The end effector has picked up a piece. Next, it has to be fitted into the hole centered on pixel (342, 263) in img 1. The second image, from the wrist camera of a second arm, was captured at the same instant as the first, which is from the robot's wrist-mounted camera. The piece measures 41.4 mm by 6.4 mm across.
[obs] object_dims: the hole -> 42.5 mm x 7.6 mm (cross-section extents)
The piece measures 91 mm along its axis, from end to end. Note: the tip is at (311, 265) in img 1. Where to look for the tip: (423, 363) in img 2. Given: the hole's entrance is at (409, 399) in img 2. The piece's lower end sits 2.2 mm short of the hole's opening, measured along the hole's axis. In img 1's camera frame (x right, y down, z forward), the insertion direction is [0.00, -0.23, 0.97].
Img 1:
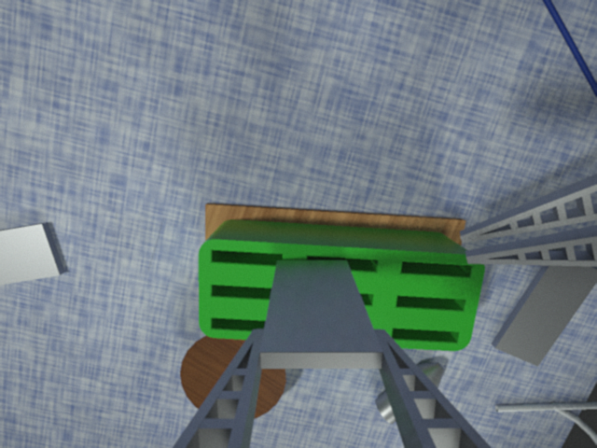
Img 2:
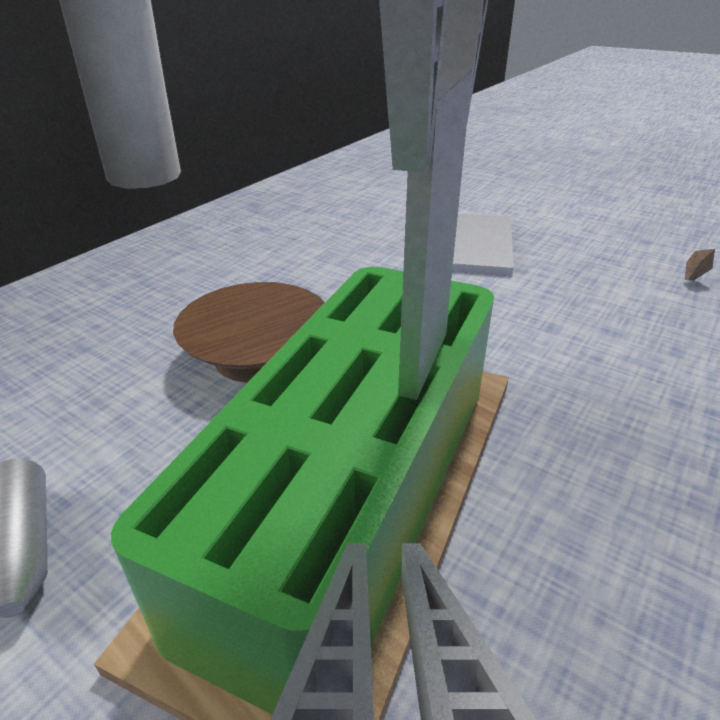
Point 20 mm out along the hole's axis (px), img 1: (346, 276)
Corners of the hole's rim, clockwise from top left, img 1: (307, 255), (378, 260), (376, 272), (306, 267)
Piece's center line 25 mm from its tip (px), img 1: (313, 282)
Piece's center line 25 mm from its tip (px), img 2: (428, 302)
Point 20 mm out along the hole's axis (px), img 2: (411, 350)
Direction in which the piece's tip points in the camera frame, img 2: [0.02, 0.80, 0.59]
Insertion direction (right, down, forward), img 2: [0.02, 0.80, 0.59]
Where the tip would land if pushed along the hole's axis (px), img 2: (423, 368)
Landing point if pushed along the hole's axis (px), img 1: (311, 264)

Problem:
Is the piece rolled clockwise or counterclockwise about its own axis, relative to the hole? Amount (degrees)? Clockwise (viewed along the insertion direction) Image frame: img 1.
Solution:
Counterclockwise, 4°

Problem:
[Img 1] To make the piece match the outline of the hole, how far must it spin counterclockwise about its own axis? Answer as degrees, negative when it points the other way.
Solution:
-4

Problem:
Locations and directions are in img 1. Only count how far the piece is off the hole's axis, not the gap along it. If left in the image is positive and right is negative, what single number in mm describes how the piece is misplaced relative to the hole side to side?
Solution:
+17.9 mm

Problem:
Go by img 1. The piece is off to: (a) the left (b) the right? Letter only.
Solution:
a

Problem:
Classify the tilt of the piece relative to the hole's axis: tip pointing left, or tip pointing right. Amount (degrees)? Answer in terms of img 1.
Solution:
0°
